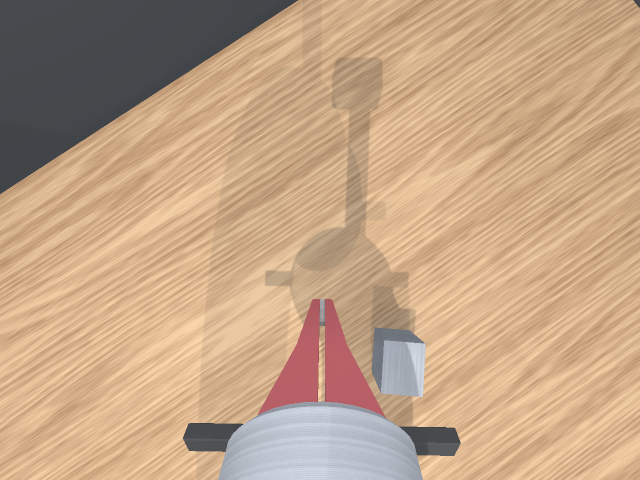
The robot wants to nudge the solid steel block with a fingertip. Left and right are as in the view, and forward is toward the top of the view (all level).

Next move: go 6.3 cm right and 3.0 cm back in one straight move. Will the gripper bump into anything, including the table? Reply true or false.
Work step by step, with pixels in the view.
Path of the gripper's tip: (322, 301) to (423, 349)
Height above the table: 4.2 cm to 4.2 cm
Nothing is in the way.
Answer: false
